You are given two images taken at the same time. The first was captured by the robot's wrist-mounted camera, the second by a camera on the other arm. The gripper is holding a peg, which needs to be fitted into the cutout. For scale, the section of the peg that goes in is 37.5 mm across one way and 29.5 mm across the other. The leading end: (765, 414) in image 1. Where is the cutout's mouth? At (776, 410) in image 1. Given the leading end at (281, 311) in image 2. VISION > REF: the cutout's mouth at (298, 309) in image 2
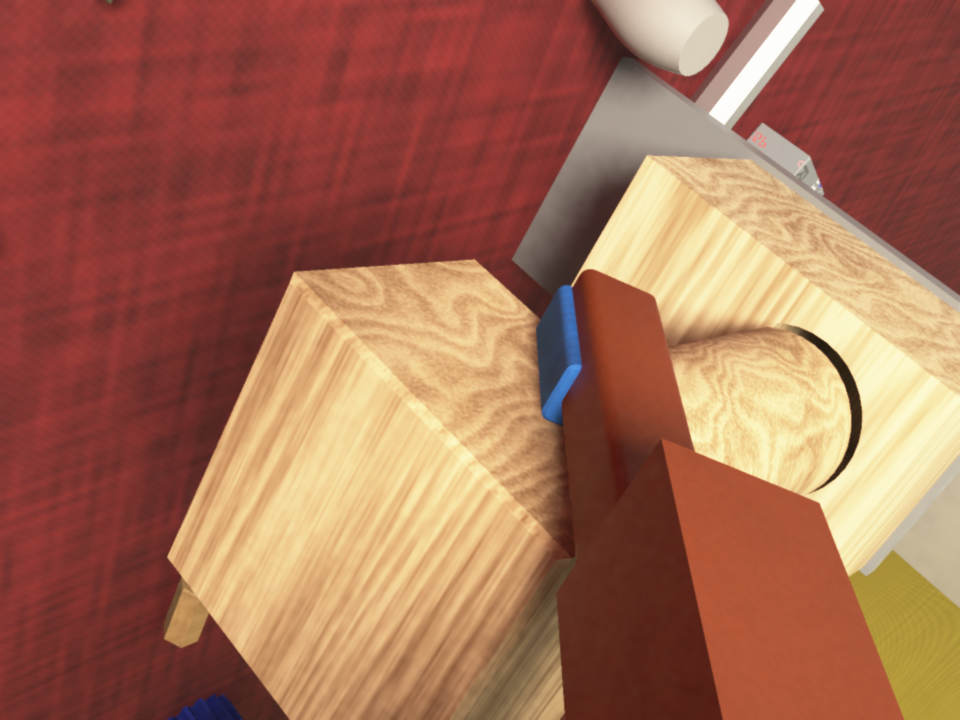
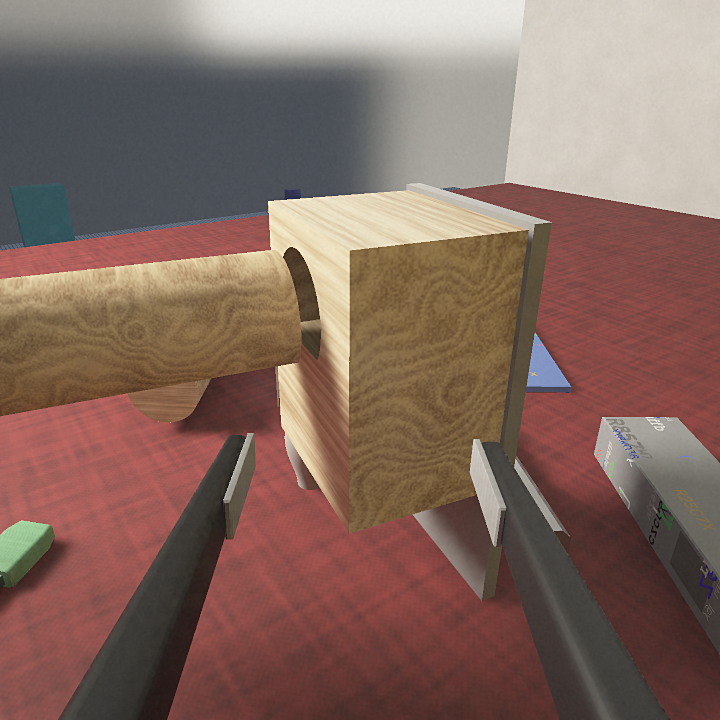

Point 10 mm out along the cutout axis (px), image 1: (755, 417)
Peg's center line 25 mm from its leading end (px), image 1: (709, 432)
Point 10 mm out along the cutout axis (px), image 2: (267, 313)
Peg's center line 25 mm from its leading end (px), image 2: (199, 323)
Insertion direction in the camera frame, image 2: [0.91, -0.18, 0.36]
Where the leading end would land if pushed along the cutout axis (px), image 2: (298, 308)
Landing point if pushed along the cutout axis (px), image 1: (776, 410)
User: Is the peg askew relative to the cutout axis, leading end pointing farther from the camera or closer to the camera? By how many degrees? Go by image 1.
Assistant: 0°
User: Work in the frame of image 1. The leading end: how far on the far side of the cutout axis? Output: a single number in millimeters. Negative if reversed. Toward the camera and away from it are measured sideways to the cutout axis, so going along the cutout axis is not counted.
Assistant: -0.1
